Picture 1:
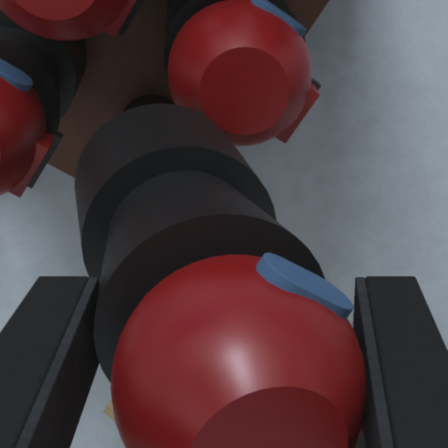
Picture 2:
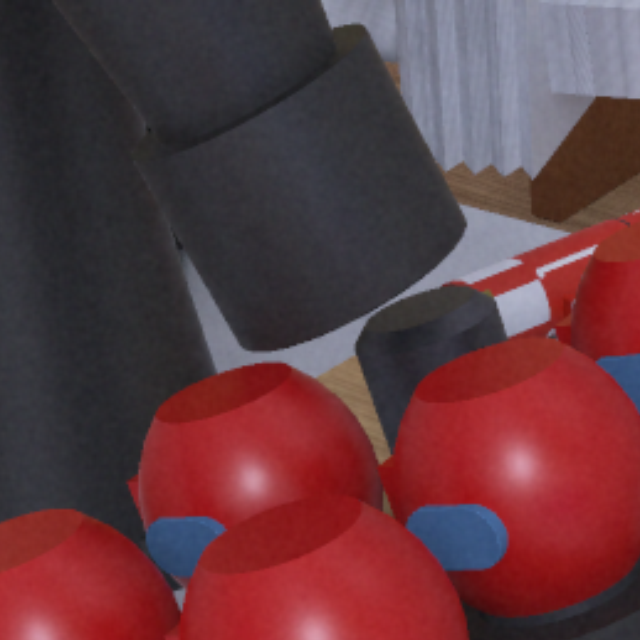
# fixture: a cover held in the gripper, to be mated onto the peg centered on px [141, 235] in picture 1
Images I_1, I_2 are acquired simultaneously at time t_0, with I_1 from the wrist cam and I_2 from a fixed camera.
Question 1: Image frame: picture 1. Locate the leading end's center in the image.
(160, 184)
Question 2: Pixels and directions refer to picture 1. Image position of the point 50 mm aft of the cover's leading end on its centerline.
(221, 337)
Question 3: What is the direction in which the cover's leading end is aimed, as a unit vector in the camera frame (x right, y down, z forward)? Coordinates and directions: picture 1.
[-0.28, -0.40, 0.87]
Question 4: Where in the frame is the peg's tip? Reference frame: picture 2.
(419, 308)
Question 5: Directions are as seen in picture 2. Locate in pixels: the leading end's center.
(353, 283)
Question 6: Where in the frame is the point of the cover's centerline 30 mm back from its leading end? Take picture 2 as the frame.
(215, 33)
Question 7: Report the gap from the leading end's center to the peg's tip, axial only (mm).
8.6 mm
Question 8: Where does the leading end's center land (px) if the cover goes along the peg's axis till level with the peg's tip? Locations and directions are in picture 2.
(378, 356)
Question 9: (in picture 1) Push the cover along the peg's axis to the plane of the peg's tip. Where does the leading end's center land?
(161, 165)
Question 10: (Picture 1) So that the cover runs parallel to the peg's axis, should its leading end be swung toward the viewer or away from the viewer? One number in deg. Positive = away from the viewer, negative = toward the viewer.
-3
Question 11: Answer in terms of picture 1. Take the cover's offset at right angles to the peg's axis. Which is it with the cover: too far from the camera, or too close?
Too close to the camera, 14.2 mm.
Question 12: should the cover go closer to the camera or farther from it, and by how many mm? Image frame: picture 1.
farther from the camera, 14.2 mm
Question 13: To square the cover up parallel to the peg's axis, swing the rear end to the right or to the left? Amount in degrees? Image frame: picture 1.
left, 9 degrees
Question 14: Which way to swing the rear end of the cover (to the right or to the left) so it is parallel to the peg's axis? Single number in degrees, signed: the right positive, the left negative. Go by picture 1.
-9
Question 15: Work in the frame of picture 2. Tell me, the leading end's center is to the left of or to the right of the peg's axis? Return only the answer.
left
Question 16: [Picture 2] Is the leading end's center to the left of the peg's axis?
yes
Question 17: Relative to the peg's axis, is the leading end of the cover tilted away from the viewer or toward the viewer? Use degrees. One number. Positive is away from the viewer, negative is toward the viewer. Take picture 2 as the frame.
+1
